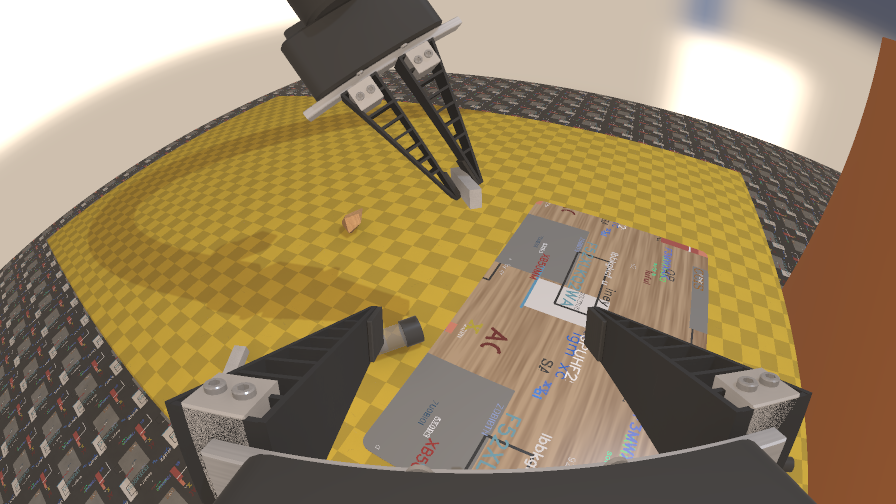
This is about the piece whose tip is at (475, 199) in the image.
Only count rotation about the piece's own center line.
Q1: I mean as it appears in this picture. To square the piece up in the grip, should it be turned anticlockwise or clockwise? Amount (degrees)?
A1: Anticlockwise, 26°
